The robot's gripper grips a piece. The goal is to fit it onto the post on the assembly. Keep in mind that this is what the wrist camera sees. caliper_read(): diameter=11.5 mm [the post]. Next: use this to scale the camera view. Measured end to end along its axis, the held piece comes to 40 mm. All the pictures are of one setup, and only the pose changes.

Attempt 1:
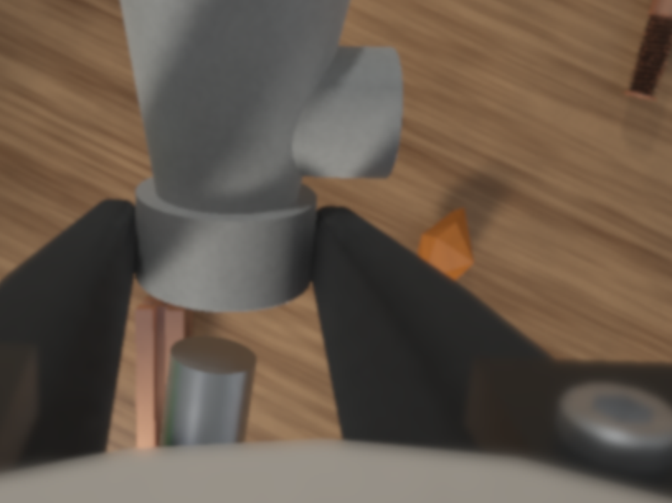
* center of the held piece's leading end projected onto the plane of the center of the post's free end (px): (214, 342)

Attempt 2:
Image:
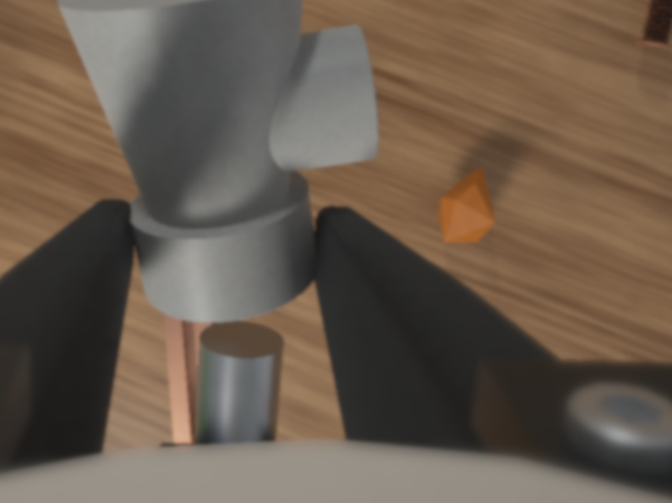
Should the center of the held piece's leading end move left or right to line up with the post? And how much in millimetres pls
right, 1.9 mm
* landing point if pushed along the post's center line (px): (227, 334)

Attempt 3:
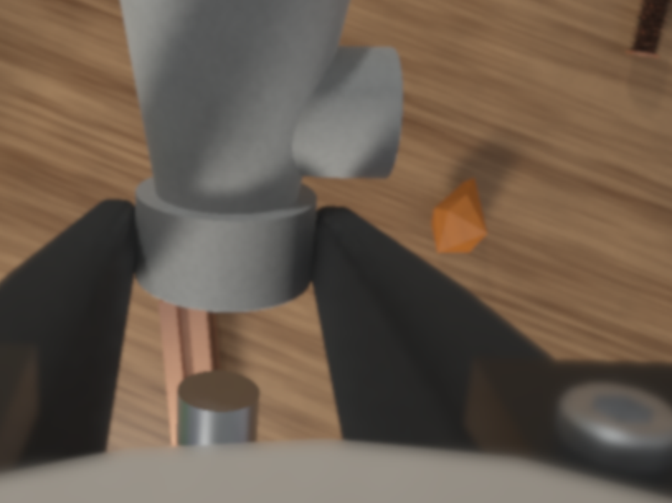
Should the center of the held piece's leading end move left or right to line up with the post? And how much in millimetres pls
0.0 mm
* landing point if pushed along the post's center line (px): (218, 390)

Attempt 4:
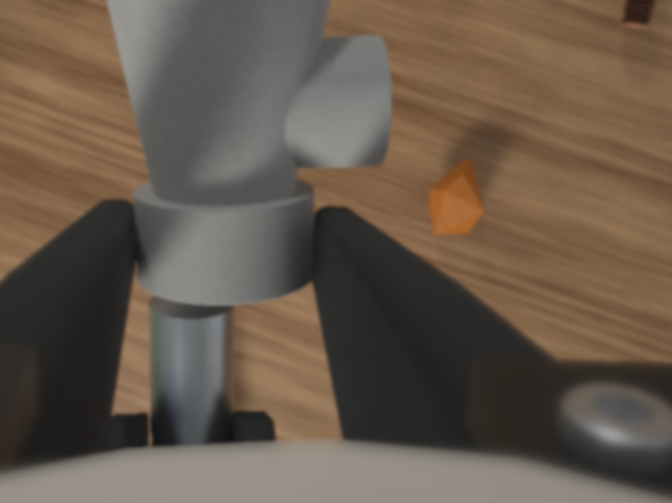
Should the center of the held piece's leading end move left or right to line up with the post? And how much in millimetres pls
left, 4.5 mm
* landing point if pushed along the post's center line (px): (225, 302)

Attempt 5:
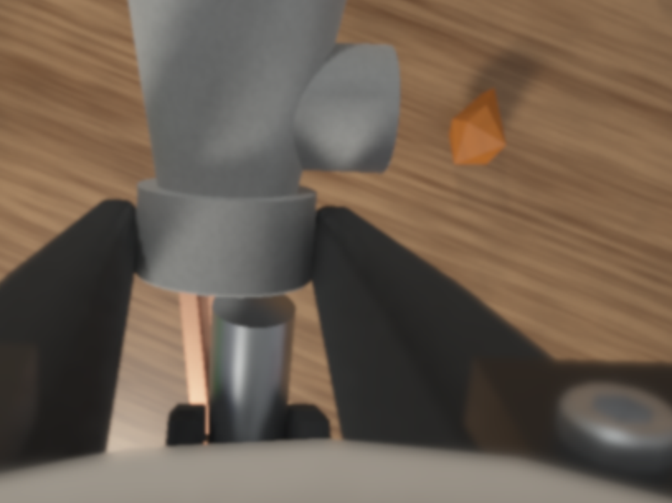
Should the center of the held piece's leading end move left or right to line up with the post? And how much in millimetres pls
right, 4.4 mm
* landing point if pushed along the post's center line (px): (221, 311)

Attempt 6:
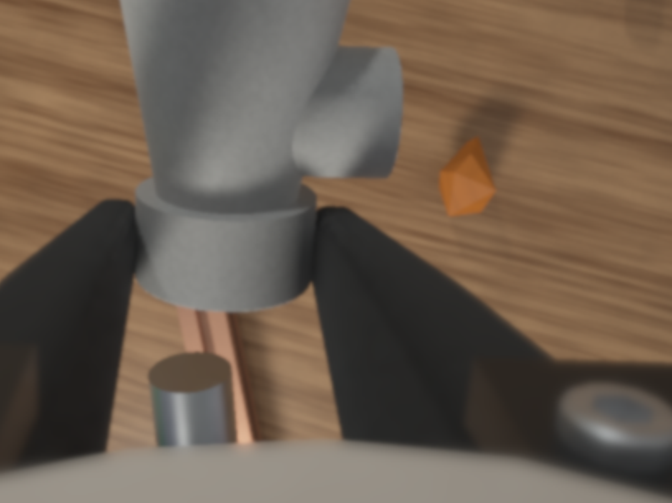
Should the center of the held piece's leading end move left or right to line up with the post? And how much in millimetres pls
left, 5.7 mm
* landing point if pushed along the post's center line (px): (230, 363)

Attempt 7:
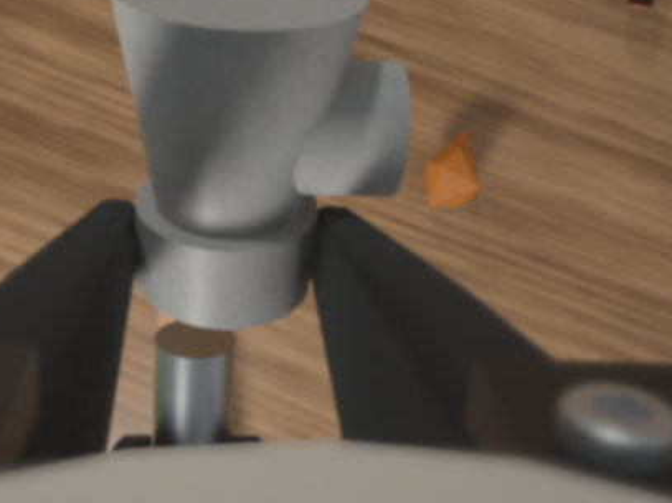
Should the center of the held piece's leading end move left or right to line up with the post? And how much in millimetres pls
left, 3.4 mm
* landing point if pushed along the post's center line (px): (219, 345)

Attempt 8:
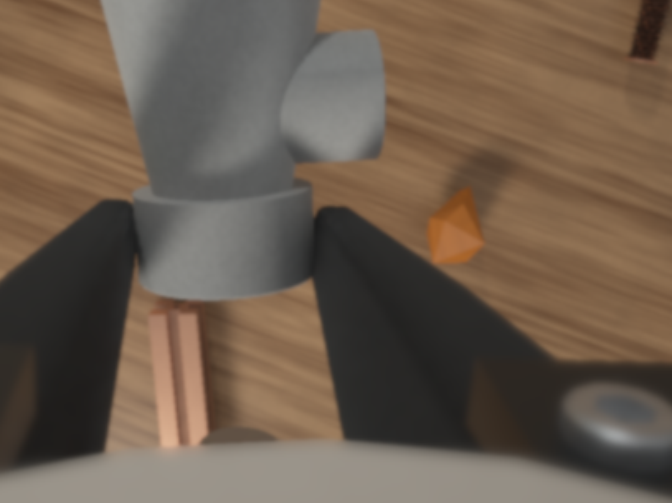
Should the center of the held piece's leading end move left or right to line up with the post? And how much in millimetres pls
right, 3.0 mm
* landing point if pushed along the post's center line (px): (221, 409)
